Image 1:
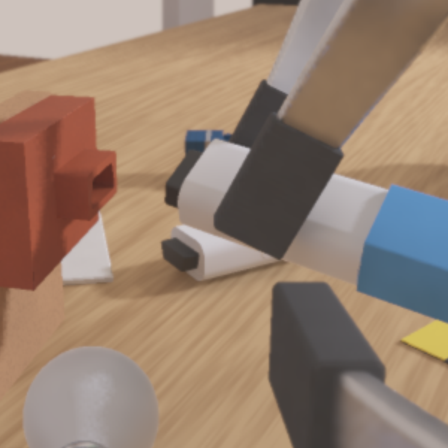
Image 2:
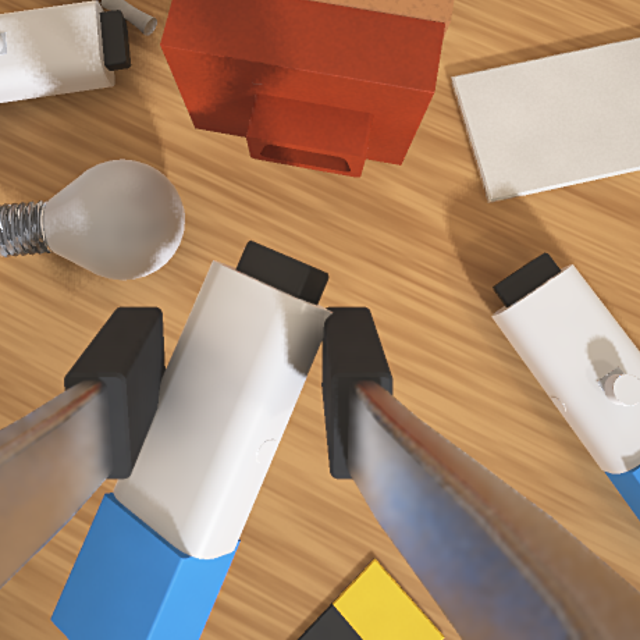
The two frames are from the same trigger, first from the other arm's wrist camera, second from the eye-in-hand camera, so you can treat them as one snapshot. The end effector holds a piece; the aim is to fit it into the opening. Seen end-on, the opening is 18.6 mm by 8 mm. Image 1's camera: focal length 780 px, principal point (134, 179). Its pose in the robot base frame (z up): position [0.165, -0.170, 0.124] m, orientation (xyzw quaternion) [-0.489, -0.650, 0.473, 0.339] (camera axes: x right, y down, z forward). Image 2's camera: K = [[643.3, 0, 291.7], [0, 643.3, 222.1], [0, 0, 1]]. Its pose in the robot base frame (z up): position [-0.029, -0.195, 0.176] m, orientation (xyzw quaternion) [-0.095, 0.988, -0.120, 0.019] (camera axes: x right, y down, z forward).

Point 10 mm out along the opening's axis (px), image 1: (138, 187)
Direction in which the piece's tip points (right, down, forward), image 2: [0.39, -0.92, 0.06]
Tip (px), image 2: (286, 255)
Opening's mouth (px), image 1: (103, 184)
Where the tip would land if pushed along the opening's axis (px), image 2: (307, 150)
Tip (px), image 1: (178, 174)
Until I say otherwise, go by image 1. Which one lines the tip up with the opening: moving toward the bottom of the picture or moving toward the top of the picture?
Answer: Down
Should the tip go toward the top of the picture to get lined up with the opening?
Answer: No
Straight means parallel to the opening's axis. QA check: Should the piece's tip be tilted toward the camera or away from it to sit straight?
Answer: The tip should be tilted 9° toward the camera.
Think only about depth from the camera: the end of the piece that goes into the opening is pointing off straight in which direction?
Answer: Away from the camera
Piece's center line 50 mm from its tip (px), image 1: (369, 236)
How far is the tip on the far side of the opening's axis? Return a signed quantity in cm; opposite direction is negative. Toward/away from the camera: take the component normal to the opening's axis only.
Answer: -0.12
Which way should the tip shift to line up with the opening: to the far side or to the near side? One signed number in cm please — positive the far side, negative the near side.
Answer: 0.12
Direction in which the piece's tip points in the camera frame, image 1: [-0.86, -0.29, 0.42]
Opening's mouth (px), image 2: (305, 157)
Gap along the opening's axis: 2.08 cm
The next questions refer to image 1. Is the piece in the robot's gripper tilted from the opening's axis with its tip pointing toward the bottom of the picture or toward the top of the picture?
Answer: Up
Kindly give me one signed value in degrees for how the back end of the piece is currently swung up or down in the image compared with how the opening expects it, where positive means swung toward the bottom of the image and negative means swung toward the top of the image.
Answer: +13°
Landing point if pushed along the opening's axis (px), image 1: (102, 168)
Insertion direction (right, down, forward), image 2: [0.19, -0.95, 0.23]
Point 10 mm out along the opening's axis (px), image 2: (295, 205)
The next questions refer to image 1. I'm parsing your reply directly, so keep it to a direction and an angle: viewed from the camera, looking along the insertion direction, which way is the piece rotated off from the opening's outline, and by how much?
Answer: counterclockwise 26°
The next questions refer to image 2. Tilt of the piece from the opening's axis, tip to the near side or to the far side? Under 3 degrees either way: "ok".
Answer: Near side
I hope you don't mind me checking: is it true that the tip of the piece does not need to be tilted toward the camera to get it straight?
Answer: Yes
